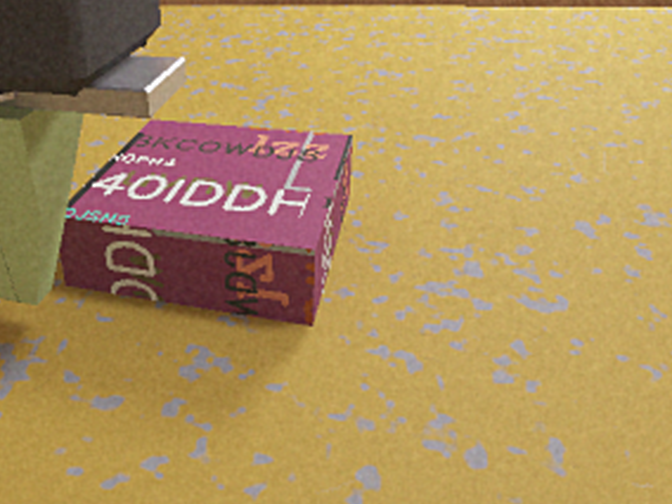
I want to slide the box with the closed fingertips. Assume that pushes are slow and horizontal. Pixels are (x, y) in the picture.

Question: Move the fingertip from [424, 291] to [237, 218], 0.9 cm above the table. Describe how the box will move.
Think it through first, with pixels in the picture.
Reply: In the picture, it goes mostly left.
The center of mass is at [218, 205]. Projected to the push's height, it's at [218, 214].
The push's line passes through the center of mass.
Pushing left, through the center of mass, slides it with almost no turn.
Answer: It slides along with almost no turn.
